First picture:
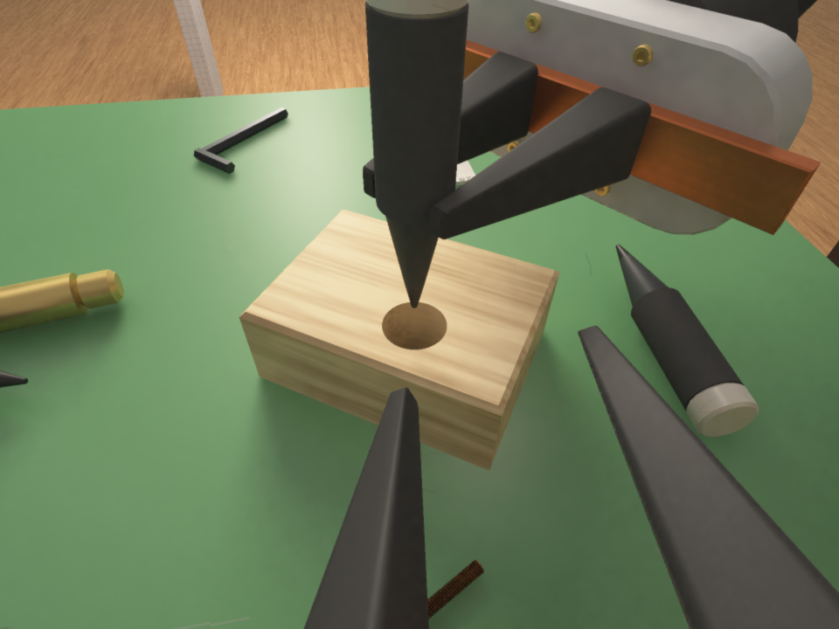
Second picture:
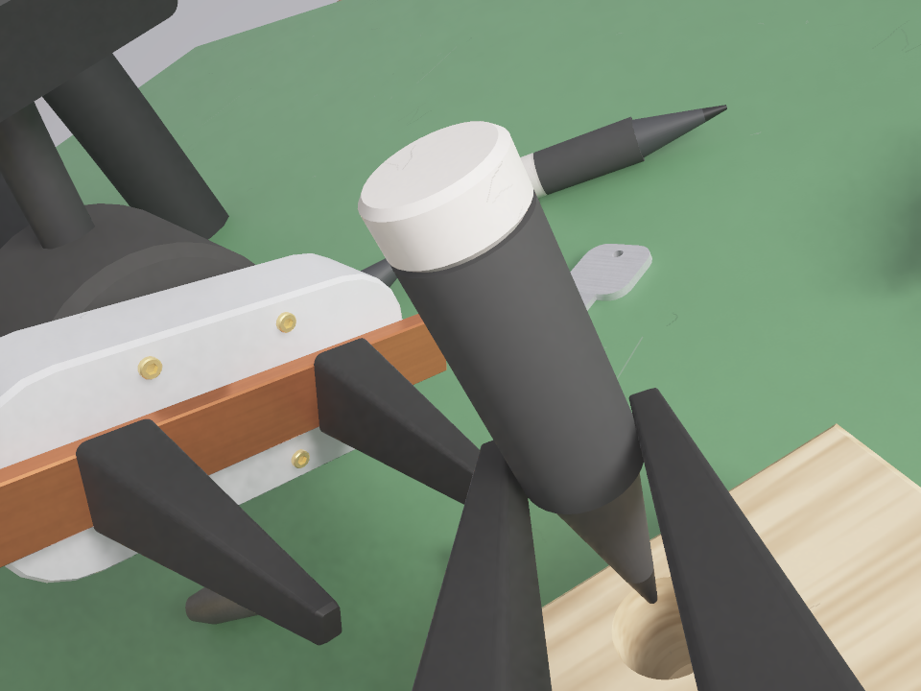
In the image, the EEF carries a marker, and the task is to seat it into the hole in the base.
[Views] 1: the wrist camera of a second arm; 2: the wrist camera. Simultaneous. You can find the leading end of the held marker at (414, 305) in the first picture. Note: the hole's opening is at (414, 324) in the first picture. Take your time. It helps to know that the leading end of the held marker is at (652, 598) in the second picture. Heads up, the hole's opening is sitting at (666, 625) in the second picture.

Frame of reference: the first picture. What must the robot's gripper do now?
It's lined up and straight, so push it straight in.
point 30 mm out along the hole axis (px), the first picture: (415, 245)
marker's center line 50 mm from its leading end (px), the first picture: (415, 144)
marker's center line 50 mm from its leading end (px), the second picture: (545, 391)
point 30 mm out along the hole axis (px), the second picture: (612, 520)
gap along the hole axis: 8.2 mm
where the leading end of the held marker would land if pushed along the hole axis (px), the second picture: (665, 625)
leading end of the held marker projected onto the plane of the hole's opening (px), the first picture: (414, 325)
